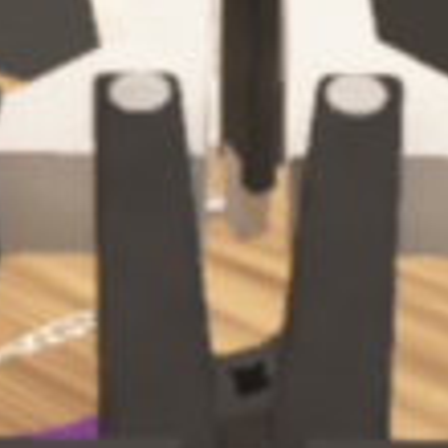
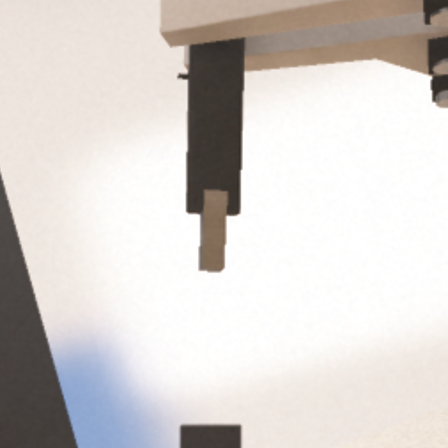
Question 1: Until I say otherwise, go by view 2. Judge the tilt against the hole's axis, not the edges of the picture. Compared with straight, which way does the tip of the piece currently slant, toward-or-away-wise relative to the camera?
Toward the camera
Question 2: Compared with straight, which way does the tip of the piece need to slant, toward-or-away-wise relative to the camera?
Away from the camera
